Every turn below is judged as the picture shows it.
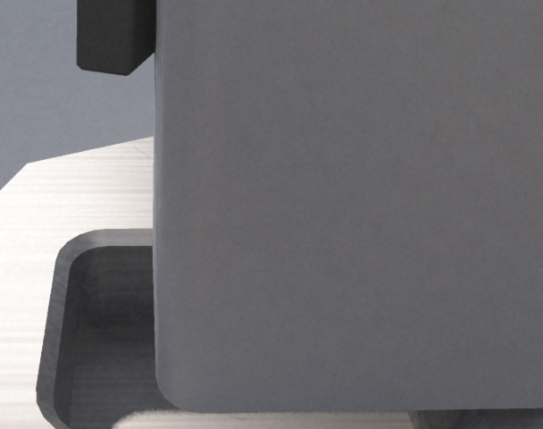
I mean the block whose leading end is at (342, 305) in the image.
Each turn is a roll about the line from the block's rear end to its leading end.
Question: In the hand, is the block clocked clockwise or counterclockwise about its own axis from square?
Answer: counterclockwise
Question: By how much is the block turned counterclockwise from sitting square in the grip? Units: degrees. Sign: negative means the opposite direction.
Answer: +16
